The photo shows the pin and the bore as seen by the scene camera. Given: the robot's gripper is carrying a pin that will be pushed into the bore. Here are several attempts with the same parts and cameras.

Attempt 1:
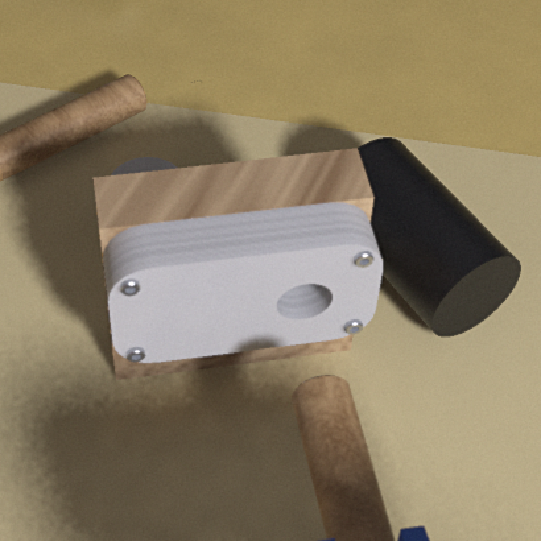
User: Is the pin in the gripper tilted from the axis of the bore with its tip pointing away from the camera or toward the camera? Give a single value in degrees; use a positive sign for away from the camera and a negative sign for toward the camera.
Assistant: 0
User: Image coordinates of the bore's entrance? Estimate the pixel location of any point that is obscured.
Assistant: (304, 301)
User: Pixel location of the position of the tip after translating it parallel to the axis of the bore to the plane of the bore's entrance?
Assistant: (295, 295)
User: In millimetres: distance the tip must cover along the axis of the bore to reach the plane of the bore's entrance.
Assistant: 28 mm

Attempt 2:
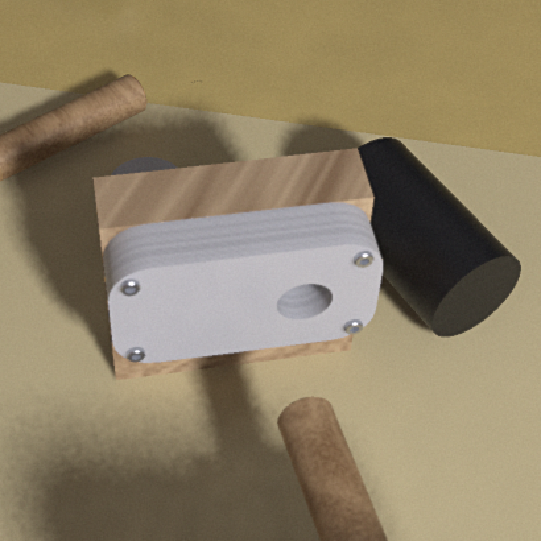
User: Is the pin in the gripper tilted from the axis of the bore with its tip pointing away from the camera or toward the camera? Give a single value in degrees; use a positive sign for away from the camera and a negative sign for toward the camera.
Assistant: 3
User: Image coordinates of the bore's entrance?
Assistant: (304, 301)
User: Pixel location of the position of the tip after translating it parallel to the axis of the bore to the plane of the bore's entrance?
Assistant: (281, 323)
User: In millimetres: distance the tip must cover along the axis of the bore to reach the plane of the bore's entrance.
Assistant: 27 mm

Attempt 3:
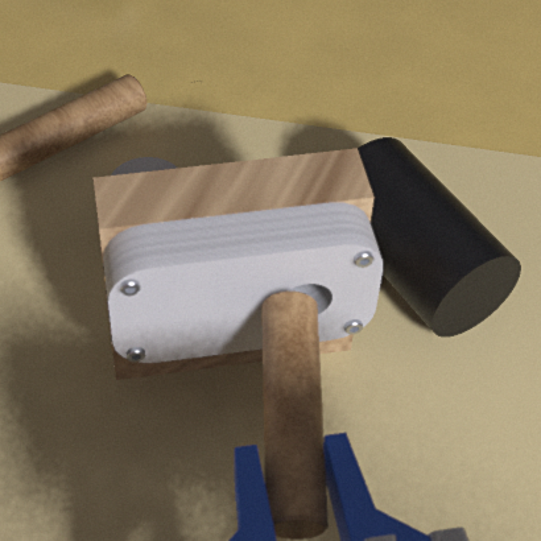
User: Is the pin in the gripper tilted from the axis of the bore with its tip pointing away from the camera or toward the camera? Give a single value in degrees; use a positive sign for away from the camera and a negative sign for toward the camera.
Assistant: -5
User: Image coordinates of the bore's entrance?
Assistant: (304, 301)
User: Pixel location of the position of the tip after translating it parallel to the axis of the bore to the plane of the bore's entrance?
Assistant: (288, 299)
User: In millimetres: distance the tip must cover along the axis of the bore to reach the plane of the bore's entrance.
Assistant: 1 mm

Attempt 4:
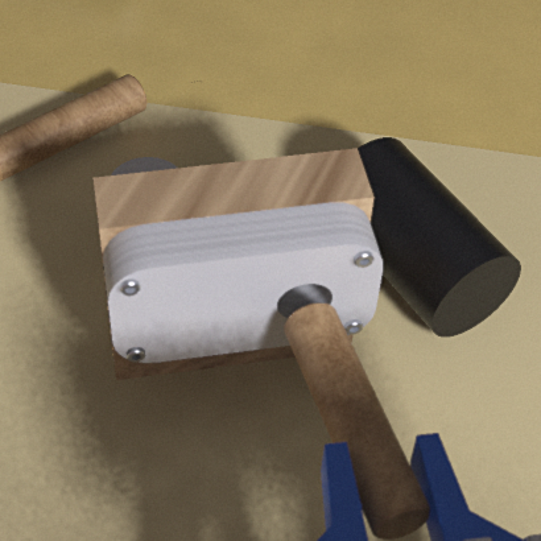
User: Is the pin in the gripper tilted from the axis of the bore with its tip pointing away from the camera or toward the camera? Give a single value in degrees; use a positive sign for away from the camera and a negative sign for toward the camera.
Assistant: -2
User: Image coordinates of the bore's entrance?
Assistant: (304, 301)
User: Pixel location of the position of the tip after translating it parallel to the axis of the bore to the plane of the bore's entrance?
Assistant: (304, 302)
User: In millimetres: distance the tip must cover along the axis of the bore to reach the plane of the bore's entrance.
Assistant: 5 mm

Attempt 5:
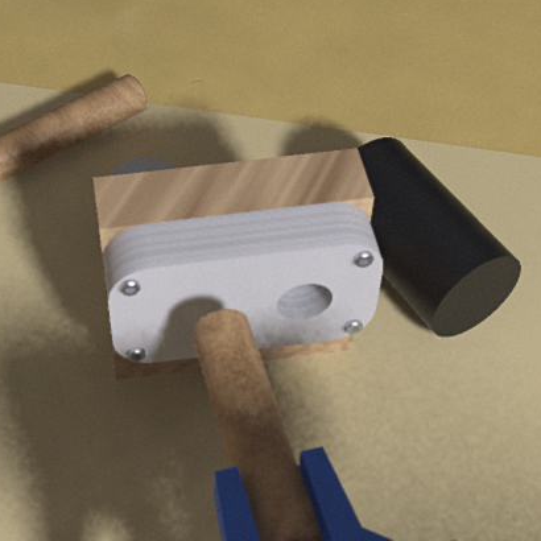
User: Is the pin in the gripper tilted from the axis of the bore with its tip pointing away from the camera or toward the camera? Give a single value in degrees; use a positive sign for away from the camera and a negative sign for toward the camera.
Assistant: -3
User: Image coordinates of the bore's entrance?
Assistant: (304, 301)
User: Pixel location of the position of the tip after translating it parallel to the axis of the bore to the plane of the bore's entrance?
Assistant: (211, 287)
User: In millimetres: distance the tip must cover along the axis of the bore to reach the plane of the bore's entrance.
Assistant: 11 mm

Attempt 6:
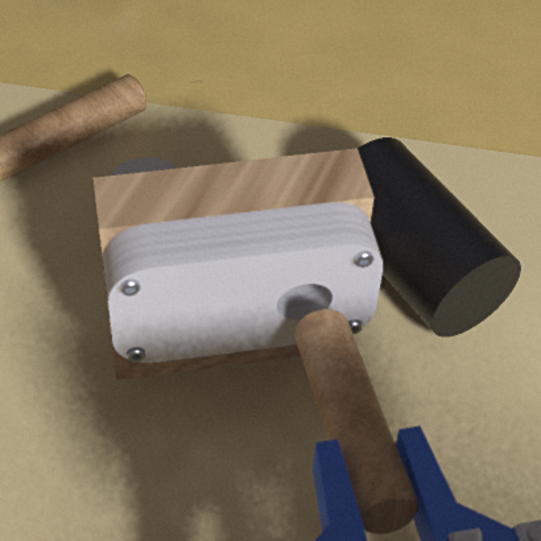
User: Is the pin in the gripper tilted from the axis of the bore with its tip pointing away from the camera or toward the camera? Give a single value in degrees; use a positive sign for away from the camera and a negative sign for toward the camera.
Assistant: 8
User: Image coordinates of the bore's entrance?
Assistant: (304, 301)
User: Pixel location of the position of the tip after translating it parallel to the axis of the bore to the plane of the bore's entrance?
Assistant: (315, 309)
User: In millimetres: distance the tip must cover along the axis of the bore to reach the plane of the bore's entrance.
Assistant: 6 mm

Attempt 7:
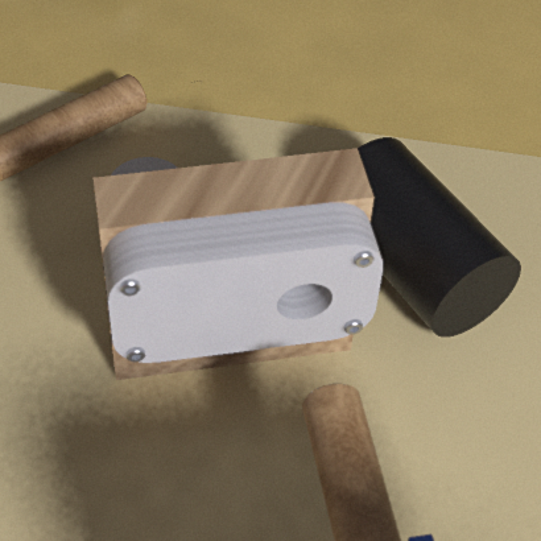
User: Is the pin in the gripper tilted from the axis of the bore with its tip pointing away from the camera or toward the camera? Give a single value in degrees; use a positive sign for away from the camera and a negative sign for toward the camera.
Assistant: 0
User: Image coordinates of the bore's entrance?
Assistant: (304, 301)
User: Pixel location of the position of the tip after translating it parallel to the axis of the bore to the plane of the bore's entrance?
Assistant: (304, 301)
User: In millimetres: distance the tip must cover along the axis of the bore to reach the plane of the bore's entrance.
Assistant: 29 mm

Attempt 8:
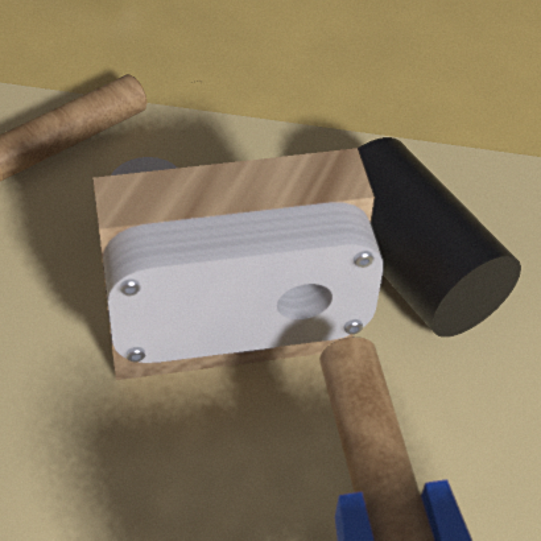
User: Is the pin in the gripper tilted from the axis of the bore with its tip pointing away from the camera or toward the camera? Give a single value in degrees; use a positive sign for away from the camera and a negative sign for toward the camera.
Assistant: 0
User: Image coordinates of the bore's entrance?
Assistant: (304, 301)
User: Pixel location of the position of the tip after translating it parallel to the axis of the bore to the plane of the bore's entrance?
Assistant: (331, 296)
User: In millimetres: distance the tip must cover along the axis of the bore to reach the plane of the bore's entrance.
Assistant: 17 mm
